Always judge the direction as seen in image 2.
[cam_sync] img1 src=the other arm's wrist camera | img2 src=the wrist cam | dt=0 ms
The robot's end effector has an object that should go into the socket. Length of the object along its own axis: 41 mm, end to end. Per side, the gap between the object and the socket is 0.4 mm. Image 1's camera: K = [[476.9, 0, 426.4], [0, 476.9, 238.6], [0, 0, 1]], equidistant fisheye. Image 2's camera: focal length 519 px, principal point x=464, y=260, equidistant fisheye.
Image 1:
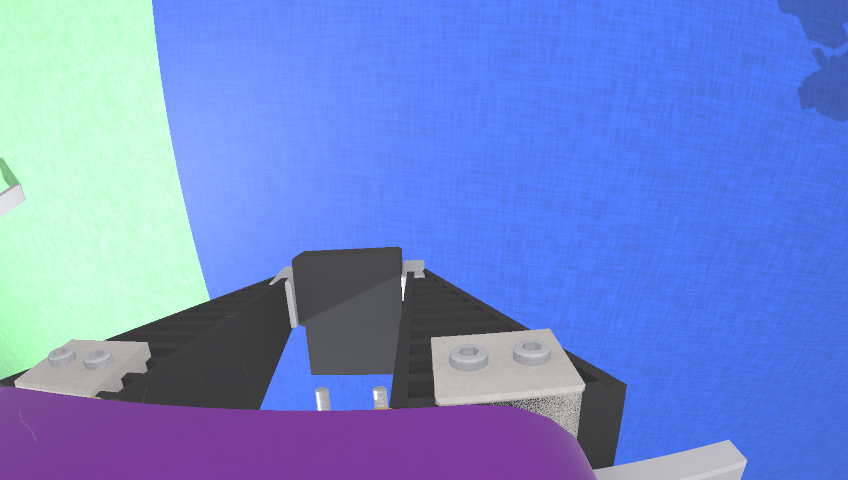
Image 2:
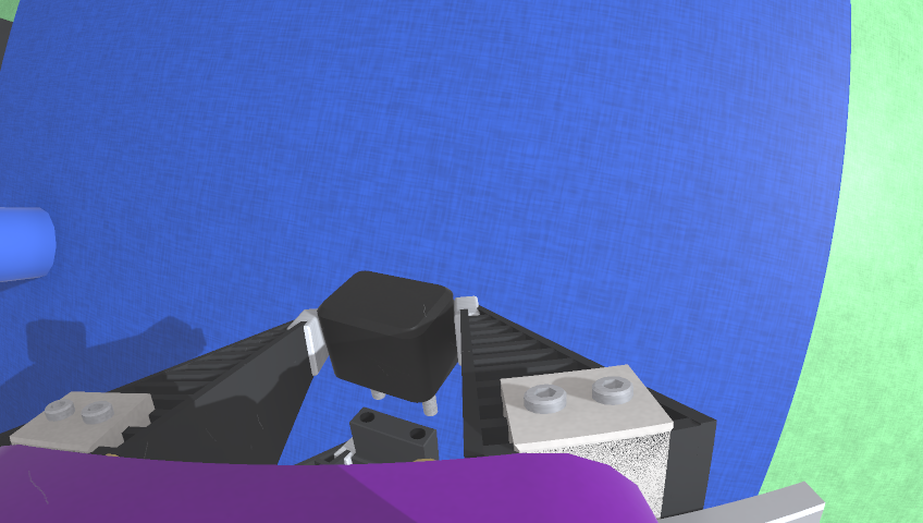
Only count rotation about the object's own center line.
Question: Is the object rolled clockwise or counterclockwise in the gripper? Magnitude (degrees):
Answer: 27° clockwise
